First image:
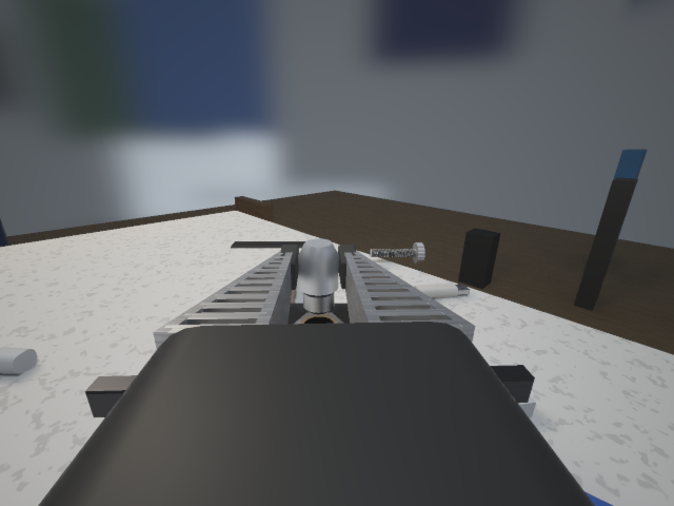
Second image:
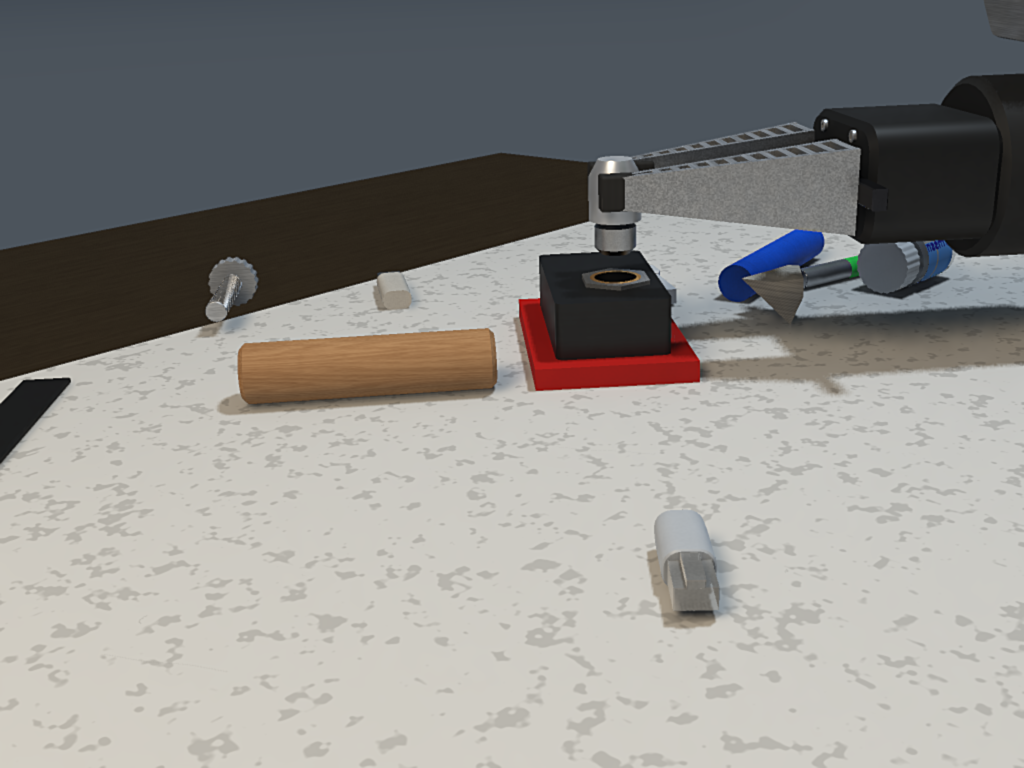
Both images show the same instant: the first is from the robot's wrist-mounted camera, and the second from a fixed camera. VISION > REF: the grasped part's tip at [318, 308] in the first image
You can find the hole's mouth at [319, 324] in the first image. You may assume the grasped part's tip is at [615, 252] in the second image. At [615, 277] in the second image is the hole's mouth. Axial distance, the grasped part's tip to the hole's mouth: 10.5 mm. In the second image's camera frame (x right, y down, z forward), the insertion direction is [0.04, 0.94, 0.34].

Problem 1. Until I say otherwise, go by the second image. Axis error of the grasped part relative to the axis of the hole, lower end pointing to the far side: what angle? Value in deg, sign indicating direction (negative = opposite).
0
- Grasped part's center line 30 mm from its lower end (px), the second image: [614, 180]
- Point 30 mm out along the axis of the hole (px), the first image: [318, 276]
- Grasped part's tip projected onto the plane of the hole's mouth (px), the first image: [319, 324]
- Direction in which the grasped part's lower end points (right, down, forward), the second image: [0.04, 0.94, 0.34]
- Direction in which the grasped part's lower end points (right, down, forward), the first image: [-0.02, 0.94, 0.34]
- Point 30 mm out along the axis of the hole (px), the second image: [615, 206]
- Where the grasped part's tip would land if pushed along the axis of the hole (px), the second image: [615, 277]
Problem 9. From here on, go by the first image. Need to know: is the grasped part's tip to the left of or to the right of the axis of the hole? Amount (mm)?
0.0 mm
